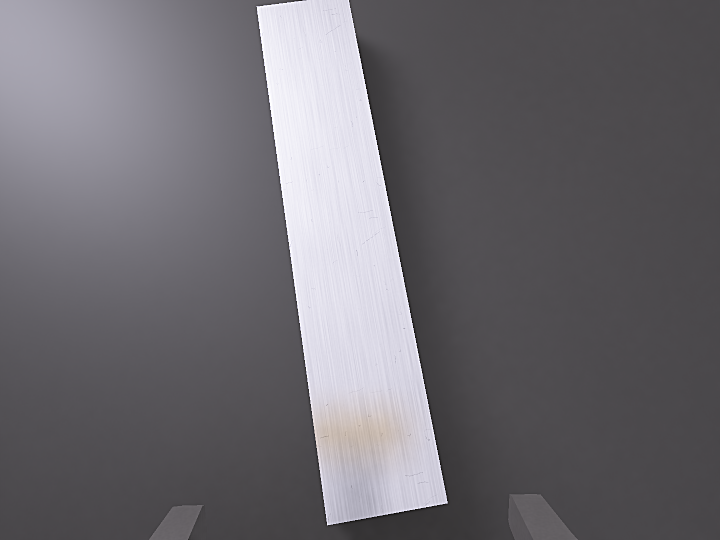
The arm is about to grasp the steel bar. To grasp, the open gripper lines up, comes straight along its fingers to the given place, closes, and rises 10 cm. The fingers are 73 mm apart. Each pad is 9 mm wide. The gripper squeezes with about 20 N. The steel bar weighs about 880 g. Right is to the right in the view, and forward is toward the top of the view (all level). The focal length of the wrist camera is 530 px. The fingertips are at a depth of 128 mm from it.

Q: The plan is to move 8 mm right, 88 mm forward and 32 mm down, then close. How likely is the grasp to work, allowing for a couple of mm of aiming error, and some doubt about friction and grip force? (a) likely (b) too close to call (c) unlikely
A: a

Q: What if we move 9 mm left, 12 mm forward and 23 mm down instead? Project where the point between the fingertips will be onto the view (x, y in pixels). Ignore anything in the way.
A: (326, 454)
